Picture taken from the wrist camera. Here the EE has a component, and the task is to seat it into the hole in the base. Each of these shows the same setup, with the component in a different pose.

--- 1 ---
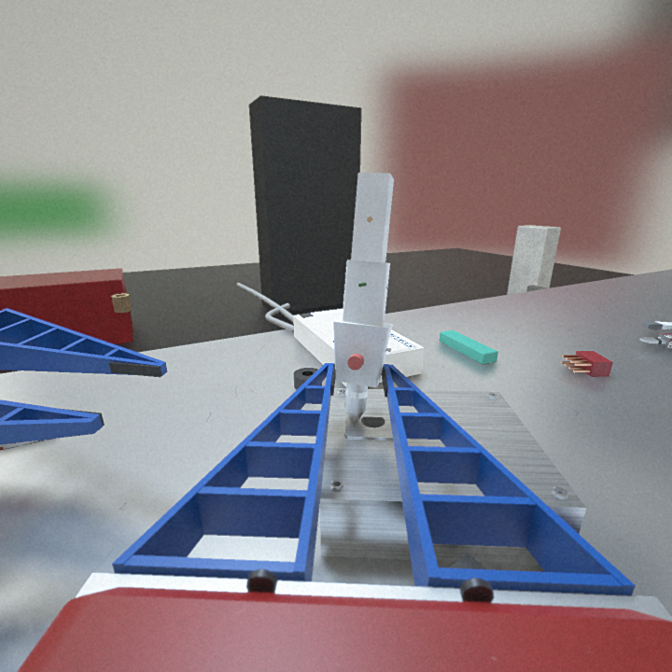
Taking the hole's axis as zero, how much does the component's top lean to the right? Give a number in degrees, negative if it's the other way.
+4
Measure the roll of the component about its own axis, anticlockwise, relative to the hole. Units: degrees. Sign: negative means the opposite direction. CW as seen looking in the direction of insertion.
-14
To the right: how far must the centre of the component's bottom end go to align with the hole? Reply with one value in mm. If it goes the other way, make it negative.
+8.2
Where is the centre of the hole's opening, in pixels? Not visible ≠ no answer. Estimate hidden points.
[373, 420]
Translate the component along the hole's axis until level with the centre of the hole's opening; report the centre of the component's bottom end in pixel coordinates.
[354, 420]
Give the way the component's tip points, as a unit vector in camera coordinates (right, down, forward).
[-0.08, 0.98, 0.20]

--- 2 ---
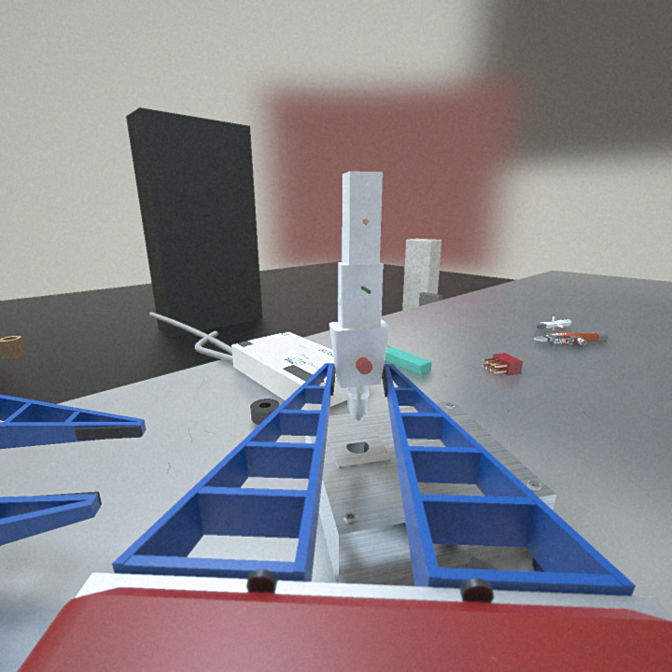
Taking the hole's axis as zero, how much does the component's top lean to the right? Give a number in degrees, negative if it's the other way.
0
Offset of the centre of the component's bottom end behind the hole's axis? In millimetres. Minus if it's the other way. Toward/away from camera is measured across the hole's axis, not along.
+0.5
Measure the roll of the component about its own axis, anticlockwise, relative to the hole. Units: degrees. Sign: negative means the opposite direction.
0
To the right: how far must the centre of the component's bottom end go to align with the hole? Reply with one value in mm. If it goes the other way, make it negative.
+0.2
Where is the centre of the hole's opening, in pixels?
[357, 446]
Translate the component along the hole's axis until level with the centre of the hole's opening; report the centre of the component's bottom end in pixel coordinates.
[357, 446]
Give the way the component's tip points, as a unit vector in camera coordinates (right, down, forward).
[0.00, 0.95, 0.31]

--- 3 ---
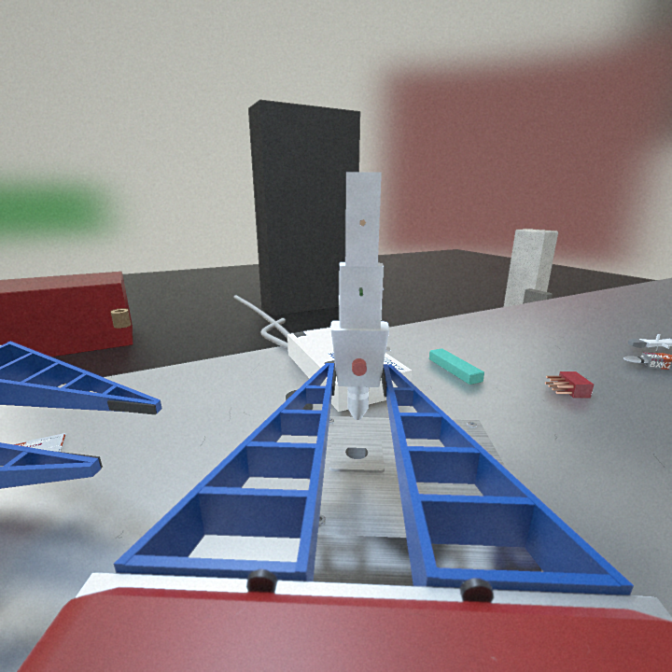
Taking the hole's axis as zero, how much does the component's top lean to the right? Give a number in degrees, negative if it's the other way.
0
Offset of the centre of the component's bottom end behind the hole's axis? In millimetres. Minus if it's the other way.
0.0
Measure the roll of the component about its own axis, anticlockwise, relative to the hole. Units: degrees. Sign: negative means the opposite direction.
0
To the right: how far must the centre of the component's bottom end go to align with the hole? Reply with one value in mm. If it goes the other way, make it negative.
0.0
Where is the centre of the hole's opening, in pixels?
[356, 452]
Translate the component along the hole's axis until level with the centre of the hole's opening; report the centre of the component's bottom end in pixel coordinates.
[356, 452]
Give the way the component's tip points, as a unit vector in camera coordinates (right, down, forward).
[0.00, 0.94, 0.34]
